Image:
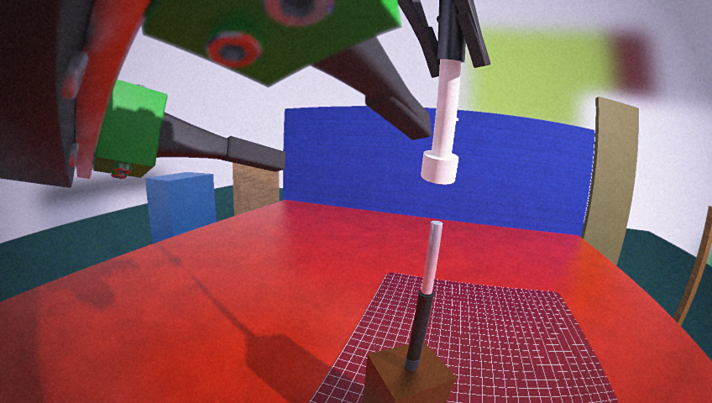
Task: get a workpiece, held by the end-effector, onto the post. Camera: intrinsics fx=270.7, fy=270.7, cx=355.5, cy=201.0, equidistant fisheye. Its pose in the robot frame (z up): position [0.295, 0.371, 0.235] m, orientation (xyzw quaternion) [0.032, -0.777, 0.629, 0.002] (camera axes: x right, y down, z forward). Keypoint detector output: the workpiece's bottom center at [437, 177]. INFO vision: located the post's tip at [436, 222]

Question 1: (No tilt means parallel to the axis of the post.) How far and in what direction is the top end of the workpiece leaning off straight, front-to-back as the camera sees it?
14° toward the camera
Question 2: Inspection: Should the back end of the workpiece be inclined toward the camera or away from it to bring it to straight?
The back end should be inclined 14° away from the camera.
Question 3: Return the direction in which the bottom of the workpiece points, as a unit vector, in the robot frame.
[0.00, -0.25, -0.97]
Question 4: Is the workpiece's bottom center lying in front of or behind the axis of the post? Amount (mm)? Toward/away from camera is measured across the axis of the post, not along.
In front, 2.4 mm
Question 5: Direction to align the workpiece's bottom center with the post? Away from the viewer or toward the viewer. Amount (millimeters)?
Away, 2.4 mm
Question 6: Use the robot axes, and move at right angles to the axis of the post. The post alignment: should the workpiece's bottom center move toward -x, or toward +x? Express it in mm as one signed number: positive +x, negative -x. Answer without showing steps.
-2.4
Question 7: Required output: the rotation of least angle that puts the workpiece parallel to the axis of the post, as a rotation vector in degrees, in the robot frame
[15, 0, 0]
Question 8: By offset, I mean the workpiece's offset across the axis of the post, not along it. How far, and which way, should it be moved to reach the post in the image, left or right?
1.8 mm right
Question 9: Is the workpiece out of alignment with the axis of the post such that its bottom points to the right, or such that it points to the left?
Left
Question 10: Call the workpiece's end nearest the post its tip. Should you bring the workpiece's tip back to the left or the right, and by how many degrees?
The right, 4°
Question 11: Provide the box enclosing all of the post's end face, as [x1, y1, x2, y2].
[431, 220, 442, 223]
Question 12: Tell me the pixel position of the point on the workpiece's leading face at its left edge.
[420, 175]
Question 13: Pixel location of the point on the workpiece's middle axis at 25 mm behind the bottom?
[444, 127]
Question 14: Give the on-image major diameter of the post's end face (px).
10 px
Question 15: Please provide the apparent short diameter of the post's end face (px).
3 px
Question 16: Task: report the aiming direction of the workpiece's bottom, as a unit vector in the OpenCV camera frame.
[-0.03, 0.89, 0.45]
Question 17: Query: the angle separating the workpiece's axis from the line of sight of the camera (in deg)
70°
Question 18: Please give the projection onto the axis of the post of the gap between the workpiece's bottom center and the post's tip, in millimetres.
22.9 mm
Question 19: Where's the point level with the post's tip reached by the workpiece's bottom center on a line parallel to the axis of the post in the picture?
[433, 223]
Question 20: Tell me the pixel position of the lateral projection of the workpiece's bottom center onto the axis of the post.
[441, 177]
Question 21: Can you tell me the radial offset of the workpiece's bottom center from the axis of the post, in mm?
3.0 mm
